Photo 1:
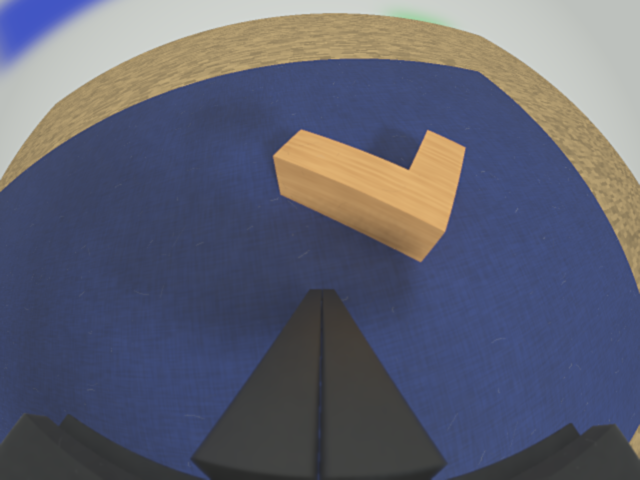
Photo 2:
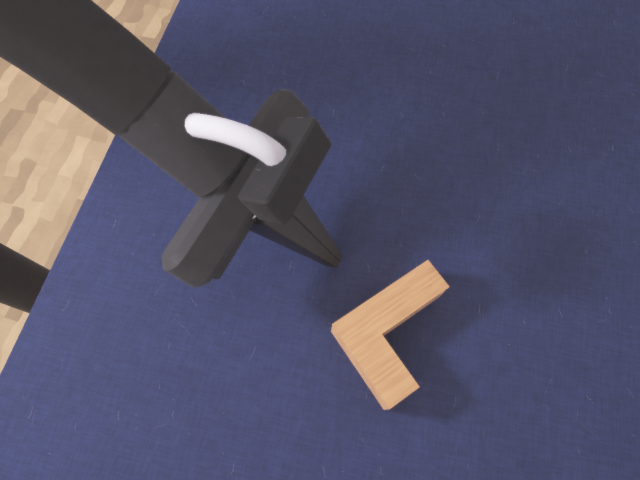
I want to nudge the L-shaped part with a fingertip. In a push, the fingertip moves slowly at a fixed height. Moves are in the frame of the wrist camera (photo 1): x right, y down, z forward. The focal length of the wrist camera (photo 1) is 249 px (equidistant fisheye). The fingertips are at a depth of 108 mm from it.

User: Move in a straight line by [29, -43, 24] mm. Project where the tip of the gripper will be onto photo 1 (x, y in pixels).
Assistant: [375, 210]

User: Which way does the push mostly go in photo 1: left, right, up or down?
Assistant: up

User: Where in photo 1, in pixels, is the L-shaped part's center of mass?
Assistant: [386, 186]

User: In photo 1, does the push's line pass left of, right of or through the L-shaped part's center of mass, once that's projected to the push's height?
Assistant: Through it

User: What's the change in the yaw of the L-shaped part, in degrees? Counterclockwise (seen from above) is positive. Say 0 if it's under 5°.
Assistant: 0
